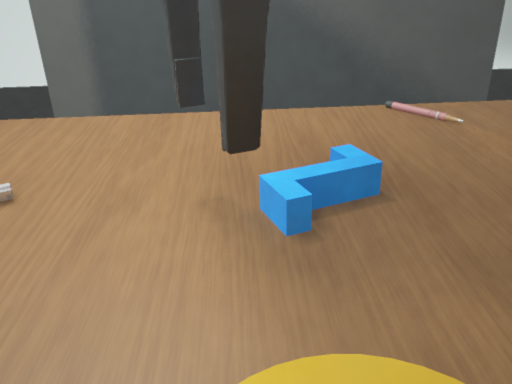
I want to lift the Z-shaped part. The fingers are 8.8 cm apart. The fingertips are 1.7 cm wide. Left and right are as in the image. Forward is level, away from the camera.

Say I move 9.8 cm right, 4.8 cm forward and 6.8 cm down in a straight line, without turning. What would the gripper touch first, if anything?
The table
